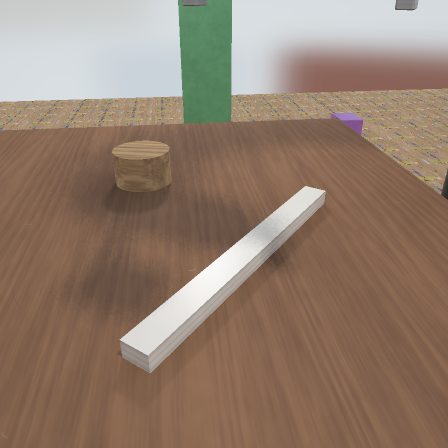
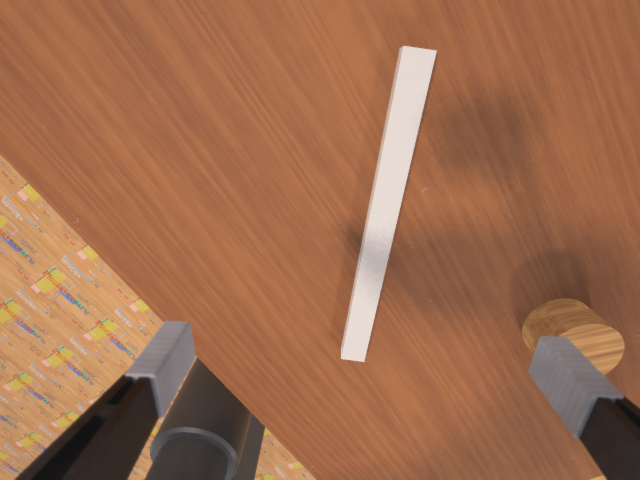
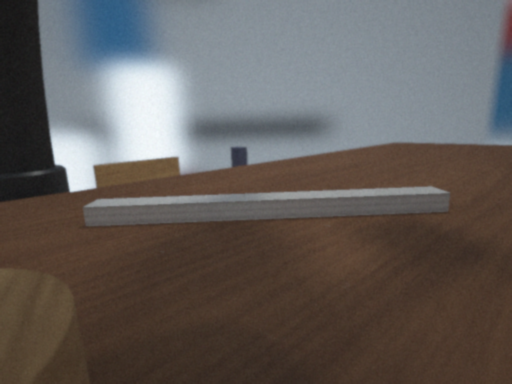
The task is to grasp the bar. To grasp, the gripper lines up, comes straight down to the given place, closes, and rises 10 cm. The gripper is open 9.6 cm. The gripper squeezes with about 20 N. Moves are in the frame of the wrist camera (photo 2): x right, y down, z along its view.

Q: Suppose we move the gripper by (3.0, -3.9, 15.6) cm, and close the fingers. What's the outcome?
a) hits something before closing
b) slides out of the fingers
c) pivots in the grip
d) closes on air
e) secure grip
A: e
